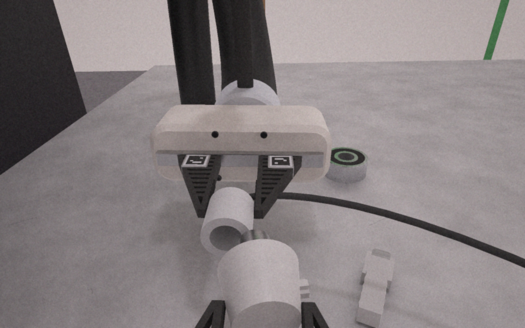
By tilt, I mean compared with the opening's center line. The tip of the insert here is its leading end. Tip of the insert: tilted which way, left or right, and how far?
9° to the left
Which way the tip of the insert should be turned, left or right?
It should be turned to the right.
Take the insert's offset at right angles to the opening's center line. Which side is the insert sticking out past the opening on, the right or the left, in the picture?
right
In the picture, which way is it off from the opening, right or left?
right
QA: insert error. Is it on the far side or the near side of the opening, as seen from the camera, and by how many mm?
Near side, 2 mm
